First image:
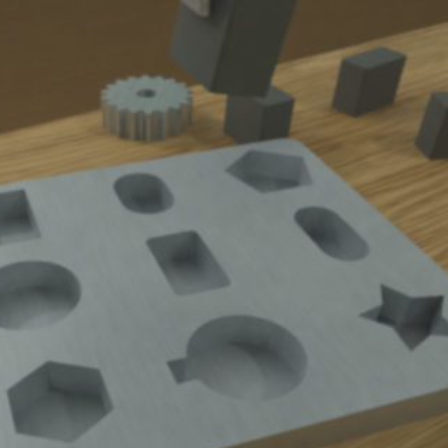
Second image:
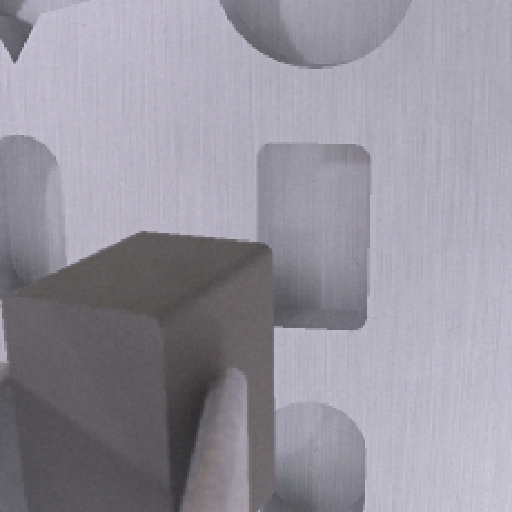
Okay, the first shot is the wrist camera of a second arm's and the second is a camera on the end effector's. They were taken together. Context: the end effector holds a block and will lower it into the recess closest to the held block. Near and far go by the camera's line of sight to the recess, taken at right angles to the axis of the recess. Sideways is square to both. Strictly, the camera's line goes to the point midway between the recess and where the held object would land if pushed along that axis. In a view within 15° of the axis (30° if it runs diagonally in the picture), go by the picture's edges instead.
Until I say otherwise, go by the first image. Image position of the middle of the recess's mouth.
[186, 261]

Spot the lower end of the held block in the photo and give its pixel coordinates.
[215, 74]

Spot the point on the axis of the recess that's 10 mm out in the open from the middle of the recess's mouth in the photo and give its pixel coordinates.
[188, 242]

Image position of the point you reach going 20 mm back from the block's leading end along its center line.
[232, 12]

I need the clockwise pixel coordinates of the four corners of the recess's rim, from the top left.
[143, 239], [195, 229], [234, 285], [177, 297]

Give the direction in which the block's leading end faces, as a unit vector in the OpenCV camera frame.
[-0.18, 0.76, 0.63]

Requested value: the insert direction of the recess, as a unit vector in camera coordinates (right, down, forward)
[0.02, 0.72, 0.70]

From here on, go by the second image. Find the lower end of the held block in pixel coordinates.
[205, 366]

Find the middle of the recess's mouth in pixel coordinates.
[312, 238]

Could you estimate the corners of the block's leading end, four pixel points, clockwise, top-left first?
[134, 229], [272, 243], [276, 496], [149, 470]

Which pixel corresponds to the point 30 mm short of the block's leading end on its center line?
[97, 455]

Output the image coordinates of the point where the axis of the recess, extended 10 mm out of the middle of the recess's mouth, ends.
[306, 249]

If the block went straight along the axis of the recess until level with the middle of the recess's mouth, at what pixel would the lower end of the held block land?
[288, 236]

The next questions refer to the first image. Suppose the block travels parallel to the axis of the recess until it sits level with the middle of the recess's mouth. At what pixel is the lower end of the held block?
[198, 259]

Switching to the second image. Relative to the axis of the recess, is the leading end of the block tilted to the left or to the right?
Right

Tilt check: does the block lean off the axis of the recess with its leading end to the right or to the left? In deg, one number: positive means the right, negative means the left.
+10

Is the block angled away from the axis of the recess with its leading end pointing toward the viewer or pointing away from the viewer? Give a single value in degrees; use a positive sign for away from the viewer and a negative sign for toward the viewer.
-7

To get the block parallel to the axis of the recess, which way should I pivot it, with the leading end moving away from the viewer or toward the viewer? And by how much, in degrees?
Away, 7°

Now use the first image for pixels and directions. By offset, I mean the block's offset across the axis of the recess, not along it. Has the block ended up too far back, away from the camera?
Yes

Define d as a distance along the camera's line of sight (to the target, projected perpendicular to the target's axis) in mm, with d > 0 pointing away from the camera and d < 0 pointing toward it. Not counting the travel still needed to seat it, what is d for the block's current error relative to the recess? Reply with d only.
2.0
